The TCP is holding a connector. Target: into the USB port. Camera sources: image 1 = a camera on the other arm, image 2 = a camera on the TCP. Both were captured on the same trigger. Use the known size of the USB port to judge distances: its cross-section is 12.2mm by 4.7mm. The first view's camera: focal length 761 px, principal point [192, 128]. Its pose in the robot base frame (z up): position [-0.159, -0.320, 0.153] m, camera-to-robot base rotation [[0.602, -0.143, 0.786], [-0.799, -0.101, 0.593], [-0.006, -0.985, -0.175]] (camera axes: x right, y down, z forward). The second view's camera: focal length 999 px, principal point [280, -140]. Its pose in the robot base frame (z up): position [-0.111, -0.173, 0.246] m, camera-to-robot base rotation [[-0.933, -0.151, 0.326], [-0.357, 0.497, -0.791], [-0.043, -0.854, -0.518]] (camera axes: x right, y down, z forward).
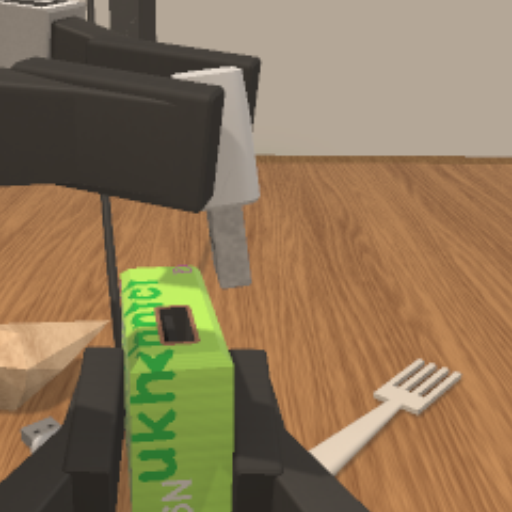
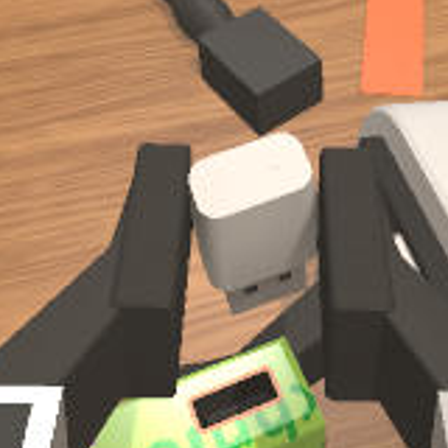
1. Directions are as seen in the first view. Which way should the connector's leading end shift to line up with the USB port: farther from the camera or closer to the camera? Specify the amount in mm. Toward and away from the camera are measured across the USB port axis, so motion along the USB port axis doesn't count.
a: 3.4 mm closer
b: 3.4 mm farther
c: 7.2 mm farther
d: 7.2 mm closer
c
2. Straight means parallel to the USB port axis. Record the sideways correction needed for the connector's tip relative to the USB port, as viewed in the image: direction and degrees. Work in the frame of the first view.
Left, 8°
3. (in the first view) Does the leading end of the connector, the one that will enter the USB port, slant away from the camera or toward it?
toward
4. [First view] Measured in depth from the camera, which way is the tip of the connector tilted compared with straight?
Toward the camera
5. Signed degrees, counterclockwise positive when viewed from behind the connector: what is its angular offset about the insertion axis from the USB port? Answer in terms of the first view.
-4
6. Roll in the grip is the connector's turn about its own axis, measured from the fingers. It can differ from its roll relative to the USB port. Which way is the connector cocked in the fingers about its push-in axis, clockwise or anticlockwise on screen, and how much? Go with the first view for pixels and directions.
anticlockwise, 20°
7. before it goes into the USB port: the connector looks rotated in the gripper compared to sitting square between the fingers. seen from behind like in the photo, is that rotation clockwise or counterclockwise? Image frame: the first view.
counterclockwise
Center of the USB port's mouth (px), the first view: [176, 324]
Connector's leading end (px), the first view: [231, 274]
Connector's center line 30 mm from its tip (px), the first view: [205, 74]
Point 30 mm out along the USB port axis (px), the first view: [174, 142]
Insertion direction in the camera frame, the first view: [0.00, 0.98, 0.21]
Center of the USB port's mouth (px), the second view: [235, 399]
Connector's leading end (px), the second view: [265, 289]
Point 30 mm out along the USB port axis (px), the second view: [227, 267]
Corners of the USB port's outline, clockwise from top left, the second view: [190, 401], [266, 369], [279, 397], [201, 430]
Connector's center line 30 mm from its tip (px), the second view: [250, 175]
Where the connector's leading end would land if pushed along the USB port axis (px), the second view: [267, 336]
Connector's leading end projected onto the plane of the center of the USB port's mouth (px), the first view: [231, 346]
